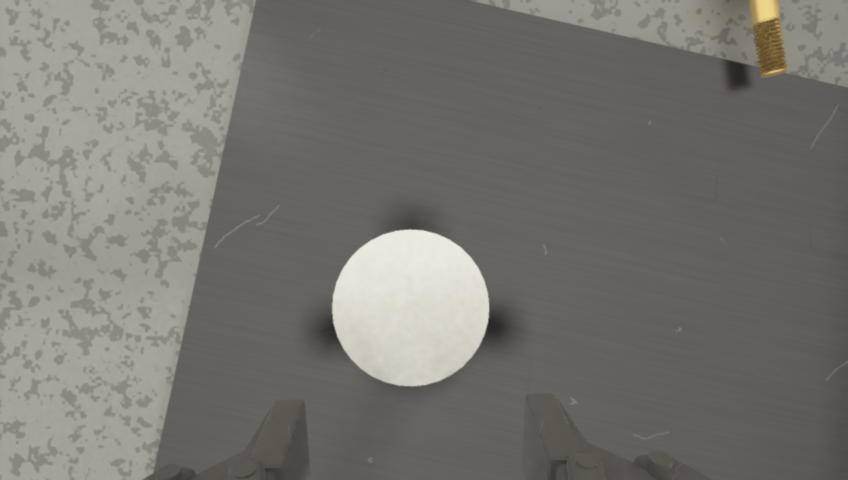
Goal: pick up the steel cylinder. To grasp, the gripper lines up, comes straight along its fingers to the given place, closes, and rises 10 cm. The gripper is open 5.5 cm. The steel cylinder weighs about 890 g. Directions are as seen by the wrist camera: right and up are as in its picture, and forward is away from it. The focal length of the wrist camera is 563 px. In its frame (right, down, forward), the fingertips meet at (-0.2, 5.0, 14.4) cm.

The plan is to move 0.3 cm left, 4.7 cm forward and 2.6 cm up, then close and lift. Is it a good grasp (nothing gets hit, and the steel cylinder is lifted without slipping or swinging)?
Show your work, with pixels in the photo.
Open fingertips: (329, 312) and (491, 309)
Their height above the table: 4.5 cm
Way in: clear.
The fingers overlap it by 2.0 cm from their tips.
Width at the pads: 4.8 cm
Once gripped, the pads press on it head-on.
Weight: about 890 g
Center of mass: (411, 297)
The pads can hold that.
Answer: Yes.

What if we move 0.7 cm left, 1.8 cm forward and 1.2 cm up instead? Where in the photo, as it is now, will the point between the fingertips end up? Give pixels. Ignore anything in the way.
(394, 371)

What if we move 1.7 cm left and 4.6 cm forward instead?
(367, 388)
